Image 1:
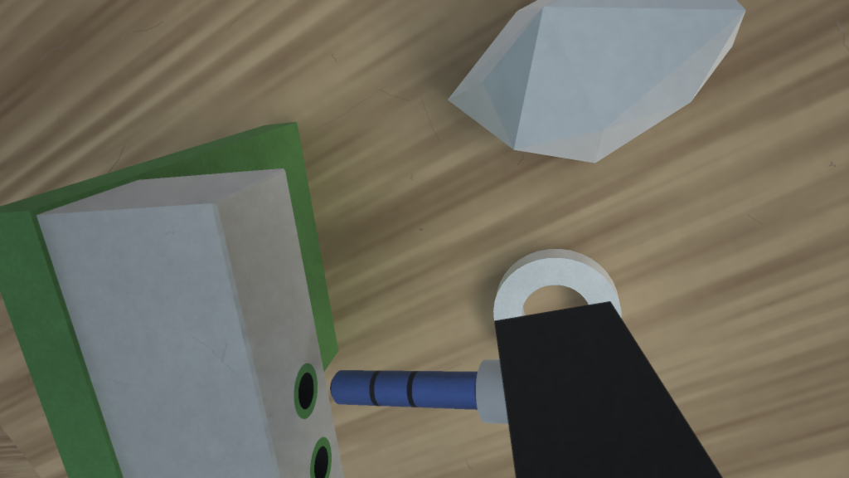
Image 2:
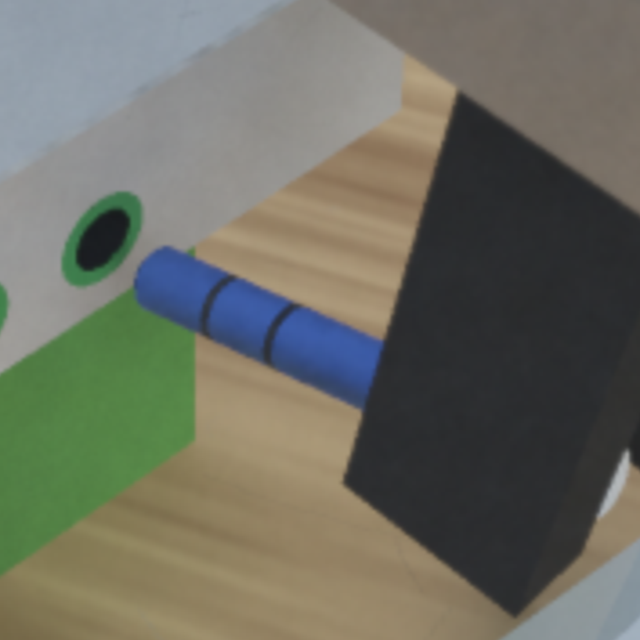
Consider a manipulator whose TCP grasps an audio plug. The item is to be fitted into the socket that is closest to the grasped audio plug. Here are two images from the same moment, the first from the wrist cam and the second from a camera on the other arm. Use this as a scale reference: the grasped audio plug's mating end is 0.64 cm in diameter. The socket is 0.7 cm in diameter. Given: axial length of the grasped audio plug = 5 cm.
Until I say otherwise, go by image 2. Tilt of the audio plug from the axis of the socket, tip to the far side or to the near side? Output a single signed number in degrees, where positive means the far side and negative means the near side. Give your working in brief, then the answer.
If it were straight, the audio plug would be seen about 58° from end-on
It's seen about 54° from end-on
Its tail end leans 58 - 54 = 4° to the near side, so its tip points to the far side
Answer: 4

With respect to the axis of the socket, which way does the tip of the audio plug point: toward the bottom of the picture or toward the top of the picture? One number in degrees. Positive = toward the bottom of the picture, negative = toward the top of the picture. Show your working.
Tip at [150, 274]
20 mm back along its center line: [316, 350]
If it were straight, that would be at [302, 387]
The difference has a component of 37.9 px toward the top of the picture
At about 11.24 px/mm, that's 37.9 / 11.24 = 3.4 mm
Its tail end leans asin(3.4 / 20) = 10° that way, so its tip points toward the bottom of the picture
Answer: 10

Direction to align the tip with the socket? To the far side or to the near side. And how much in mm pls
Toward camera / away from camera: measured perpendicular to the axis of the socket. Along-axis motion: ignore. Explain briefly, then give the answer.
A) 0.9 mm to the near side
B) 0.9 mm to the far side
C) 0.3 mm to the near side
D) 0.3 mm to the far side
Image 2: tip at [150, 274], socket at [102, 239]
Image 1: tip at [336, 387], socket at [306, 390]
Let g be the gap along the axis, d the offset away from image 2's camera, and s the offset downward in image 2
s ≈ 0.0 mm
In image 2 it looks 5.6 mm out along the axis: 0.84 g + 0.55 d = 5.6
In image 1 it looks -0.8 mm across the axis (down is positive): -0.93 d + 0.38 s = -0.8
Solving: g = 6.1 mm, d = 0.9 mm
Answer: A
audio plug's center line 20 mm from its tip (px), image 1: [432, 389]
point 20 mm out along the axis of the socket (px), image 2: [251, 349]
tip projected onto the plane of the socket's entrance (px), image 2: [106, 242]
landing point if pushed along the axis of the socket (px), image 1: [307, 386]

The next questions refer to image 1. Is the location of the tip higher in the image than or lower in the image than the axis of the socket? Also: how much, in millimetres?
0.8 mm higher
